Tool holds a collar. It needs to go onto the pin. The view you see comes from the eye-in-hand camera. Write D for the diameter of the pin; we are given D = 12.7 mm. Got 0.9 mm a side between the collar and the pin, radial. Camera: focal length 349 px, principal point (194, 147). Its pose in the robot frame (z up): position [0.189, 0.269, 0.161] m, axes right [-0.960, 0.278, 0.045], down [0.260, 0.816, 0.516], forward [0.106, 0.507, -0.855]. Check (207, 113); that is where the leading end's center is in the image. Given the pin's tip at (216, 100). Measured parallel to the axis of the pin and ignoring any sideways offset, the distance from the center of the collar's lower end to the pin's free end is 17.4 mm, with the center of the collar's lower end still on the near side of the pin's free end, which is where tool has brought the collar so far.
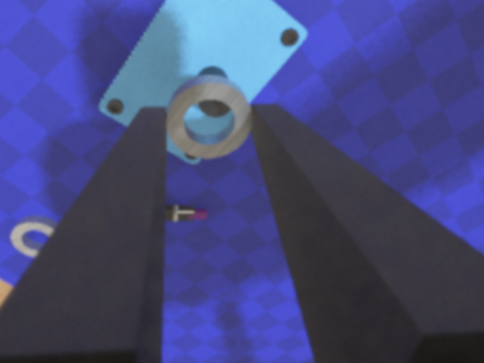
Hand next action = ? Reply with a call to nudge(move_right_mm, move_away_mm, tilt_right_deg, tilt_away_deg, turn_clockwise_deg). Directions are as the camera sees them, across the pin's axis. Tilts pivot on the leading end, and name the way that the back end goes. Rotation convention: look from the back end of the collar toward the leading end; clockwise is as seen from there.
nudge(3.5, 4.5, 0, -2, 0)
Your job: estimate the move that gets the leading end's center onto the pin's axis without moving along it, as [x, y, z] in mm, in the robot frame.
[-3.2, 4.7, 0.0]
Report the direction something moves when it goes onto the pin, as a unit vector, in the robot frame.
[0.00, 0.00, -1.00]
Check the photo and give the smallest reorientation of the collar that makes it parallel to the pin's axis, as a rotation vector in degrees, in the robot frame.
[2, 0, 0]
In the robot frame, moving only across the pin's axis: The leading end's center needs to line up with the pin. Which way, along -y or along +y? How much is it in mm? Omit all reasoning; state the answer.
4.7 mm +y
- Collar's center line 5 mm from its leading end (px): (209, 122)
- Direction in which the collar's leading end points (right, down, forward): [-0.05, -0.55, 0.83]
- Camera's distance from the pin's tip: 12.0 cm
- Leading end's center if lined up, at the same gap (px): (222, 124)
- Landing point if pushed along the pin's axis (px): (203, 91)
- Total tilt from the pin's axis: 2°
